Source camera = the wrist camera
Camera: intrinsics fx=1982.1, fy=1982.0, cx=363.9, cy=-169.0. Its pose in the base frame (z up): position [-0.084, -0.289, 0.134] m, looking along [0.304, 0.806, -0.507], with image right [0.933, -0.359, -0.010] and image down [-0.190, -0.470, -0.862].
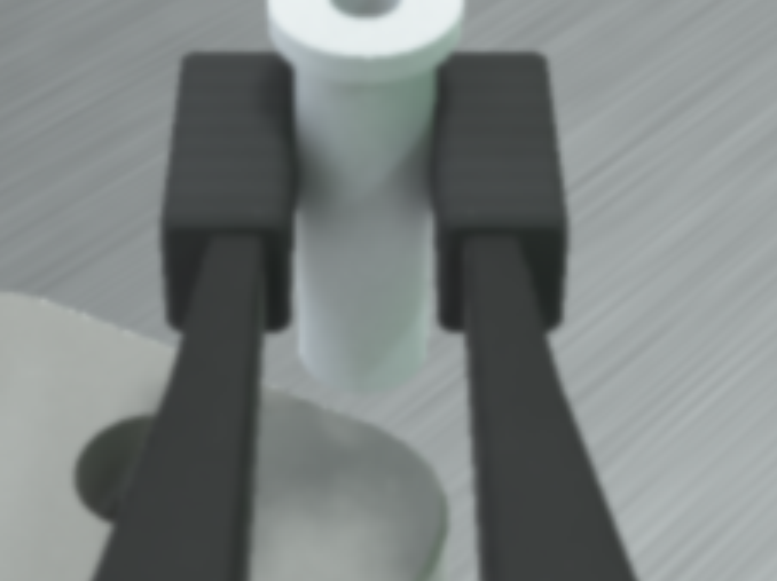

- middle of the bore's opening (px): (146, 469)
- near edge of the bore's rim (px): (146, 528)
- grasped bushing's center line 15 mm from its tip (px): (364, 175)
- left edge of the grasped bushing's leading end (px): (299, 349)
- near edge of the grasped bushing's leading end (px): (368, 393)
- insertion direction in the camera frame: [0.01, 0.86, 0.51]
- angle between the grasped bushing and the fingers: 90.3 degrees
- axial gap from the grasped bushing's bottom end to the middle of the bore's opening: 7 mm
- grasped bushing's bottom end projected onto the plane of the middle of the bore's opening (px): (364, 415)
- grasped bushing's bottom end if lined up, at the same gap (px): (140, 399)
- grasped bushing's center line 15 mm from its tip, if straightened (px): (360, 175)
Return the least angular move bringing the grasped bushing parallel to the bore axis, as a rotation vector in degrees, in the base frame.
[0, -1, 0]
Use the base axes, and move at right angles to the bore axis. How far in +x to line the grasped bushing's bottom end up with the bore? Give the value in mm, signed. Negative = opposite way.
-15
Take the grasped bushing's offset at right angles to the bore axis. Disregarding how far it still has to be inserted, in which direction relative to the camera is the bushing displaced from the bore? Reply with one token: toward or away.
away
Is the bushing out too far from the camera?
Yes
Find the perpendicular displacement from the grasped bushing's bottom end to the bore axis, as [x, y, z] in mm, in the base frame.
[-15.4, 0.9, 0.0]
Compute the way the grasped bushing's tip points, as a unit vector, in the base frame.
[-0.01, 0.01, -1.00]
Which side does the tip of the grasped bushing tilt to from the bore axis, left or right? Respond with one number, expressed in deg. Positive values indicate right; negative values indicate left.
-0.9
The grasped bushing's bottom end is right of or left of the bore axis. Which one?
right
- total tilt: 0.9 degrees
